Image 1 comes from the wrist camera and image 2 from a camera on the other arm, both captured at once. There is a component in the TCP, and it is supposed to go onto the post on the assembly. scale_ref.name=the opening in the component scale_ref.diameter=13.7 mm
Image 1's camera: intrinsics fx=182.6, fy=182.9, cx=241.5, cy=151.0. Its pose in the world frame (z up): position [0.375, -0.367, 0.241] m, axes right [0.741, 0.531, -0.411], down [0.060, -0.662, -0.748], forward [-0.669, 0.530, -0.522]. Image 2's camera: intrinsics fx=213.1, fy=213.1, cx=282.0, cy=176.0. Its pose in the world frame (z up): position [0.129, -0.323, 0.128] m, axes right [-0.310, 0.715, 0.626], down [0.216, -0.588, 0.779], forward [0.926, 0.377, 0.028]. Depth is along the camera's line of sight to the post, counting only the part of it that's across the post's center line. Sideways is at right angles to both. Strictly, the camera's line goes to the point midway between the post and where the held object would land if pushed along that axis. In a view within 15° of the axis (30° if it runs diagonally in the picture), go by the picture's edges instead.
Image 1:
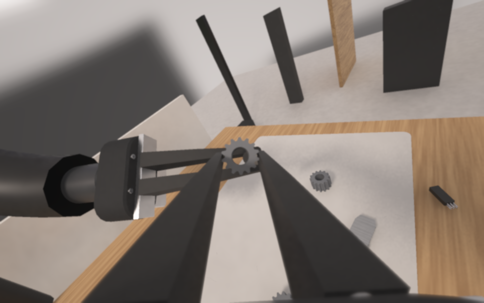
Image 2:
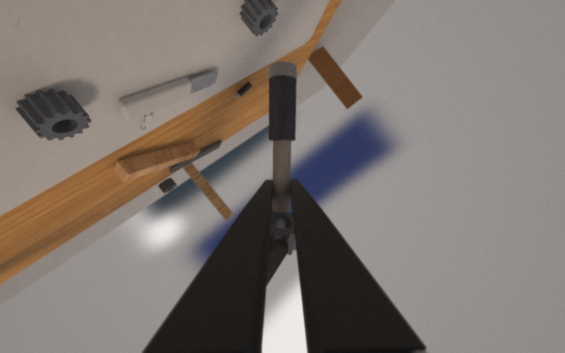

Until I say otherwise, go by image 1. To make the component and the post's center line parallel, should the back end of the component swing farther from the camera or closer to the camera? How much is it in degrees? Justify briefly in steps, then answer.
Leading end at [240, 156]
10 mm back along its center line: [240, 156]
If it were straight, that would be at [235, 154]
The difference has a component of 4.3 px closer to the camera
At about 1.13 px/mm, that's 4.3 / 1.13 = 3.8 mm
Its back end leans asin(3.8 / 10) = 22° that way, so its leading end points farther from the camera
Answer: farther, 22°

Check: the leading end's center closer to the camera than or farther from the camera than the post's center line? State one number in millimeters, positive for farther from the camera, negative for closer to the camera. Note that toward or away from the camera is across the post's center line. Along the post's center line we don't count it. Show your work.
Image 1: leading end at [240, 156], post at [249, 157]
Image 2: leading end at [282, 221], post at [281, 209]
Let g be the gap along the axis, d the offset away from image 1's camera, and s the offset downward in image 1
s ≈ 2.9 mm
In image 1 it looks 6.9 mm out along the axis: 0.35 g + 0.94 d - 0.02 s = 6.9
In image 2 it looks 8.0 mm out along the axis: 0.96 g + 0.23 d + 0.17 s = 8.0
Solving: g = 6.6 mm, d = 4.9 mm
Answer: 4.9
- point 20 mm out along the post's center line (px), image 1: [241, 153]
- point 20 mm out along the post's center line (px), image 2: [281, 237]
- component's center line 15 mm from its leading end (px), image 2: [277, 238]
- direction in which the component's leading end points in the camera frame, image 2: [0.20, -0.87, -0.45]
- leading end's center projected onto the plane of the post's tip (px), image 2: [282, 212]
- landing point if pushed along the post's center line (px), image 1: [242, 157]
